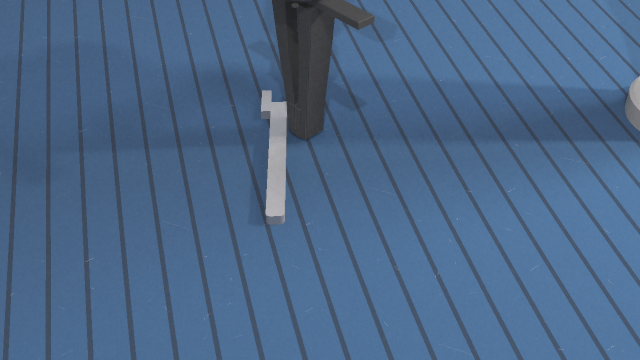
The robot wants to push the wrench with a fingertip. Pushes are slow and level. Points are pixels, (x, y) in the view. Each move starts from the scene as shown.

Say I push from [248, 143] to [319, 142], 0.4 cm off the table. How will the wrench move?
It slides, and turns clockwise by about 30° (seen from above).

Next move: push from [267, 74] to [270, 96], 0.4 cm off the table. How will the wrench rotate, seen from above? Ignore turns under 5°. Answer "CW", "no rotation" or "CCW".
no rotation

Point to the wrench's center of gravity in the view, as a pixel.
[277, 145]

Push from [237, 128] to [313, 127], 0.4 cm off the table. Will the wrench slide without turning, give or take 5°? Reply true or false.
false

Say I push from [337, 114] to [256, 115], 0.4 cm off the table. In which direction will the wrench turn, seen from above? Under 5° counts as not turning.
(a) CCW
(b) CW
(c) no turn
a

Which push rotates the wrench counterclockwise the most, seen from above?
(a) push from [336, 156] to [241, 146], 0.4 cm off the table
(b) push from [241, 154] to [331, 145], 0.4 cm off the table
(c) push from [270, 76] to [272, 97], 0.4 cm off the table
(b)

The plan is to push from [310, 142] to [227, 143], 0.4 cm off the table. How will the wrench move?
It slides, and turns counterclockwise by about 30° (seen from above).

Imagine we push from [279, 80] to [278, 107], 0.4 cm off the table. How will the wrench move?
It slides along with almost no turn.
